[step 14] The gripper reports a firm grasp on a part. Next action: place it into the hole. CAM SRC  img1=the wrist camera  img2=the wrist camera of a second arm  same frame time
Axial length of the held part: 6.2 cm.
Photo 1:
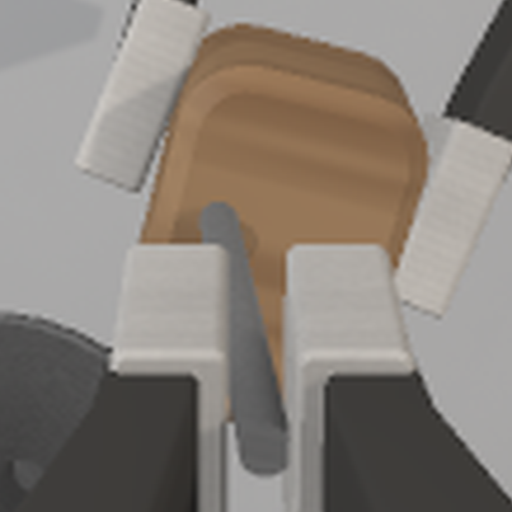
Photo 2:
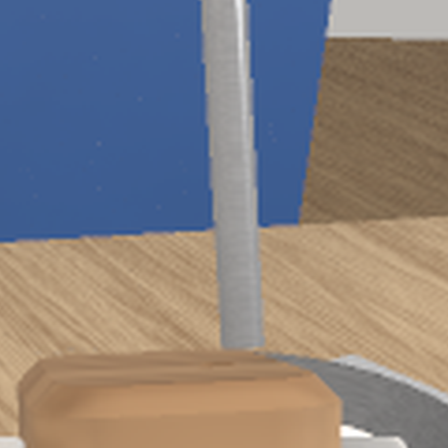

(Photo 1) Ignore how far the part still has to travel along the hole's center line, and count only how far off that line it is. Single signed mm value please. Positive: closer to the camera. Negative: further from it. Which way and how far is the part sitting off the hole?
3.1
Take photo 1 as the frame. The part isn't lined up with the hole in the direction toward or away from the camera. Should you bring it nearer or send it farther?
Farther
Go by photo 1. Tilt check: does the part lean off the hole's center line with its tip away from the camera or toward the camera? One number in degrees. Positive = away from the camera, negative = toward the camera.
1
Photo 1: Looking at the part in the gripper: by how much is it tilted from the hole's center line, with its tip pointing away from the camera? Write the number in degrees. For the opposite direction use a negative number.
1
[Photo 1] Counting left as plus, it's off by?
1.9 mm
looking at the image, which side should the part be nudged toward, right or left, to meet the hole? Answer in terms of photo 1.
right
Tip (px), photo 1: (218, 220)
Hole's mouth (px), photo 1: (236, 241)
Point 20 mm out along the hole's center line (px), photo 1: (238, 304)
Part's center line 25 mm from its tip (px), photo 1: (233, 293)
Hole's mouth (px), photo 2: (212, 364)
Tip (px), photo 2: (242, 346)
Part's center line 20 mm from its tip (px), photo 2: (231, 129)
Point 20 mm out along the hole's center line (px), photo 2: (207, 152)
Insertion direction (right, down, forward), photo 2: [0.03, 0.97, 0.23]
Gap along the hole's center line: 1.8 mm
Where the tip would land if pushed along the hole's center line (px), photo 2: (243, 365)
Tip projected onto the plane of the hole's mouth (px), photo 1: (218, 215)
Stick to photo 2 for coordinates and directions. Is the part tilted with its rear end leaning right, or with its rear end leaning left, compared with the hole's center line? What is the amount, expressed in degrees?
Left, 2 degrees
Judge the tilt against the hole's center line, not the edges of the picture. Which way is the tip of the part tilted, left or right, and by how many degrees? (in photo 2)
Right, 2 degrees
